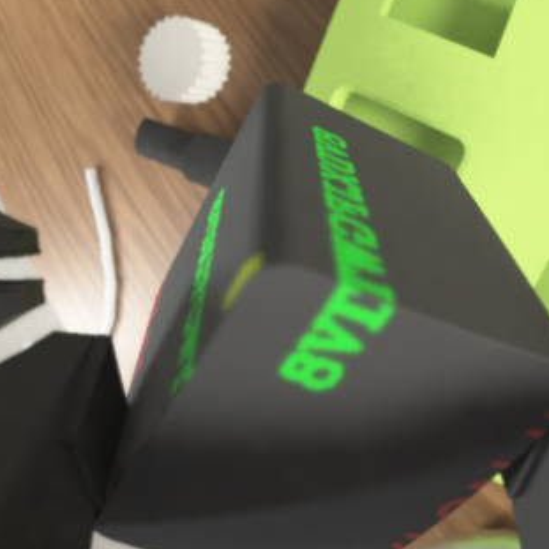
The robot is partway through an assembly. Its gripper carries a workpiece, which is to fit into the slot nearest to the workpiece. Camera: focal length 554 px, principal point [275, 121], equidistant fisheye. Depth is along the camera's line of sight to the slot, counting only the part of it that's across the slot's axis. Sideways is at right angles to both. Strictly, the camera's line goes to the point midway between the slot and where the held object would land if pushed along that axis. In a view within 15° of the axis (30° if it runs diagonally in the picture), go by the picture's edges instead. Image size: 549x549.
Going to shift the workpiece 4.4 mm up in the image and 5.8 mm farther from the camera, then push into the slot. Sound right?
Not yet. Swing the workpiece's rear end 30° up in the image and 18° farther from the camera, pivoting on its leading end. Roll it 8° counterclockwise, as seen from its rear end. Then make that move, and guide it straight in.
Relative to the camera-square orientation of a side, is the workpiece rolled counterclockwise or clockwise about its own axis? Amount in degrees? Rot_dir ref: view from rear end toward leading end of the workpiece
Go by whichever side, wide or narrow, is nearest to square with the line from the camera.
clockwise, 31°
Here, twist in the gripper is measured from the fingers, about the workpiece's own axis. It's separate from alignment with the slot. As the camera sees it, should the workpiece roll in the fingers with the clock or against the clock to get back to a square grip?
against the clock
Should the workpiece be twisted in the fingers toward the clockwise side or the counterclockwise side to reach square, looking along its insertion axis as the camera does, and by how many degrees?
the counterclockwise side, 27 degrees
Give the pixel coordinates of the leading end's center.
[298, 245]
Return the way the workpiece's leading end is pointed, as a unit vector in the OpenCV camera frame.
[0.00, -0.33, 0.94]
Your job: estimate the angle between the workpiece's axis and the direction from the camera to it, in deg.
32°
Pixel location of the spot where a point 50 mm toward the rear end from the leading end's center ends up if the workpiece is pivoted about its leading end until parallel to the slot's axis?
[131, 309]
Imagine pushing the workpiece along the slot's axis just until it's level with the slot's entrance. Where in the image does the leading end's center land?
[387, 208]
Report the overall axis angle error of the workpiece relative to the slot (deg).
34°
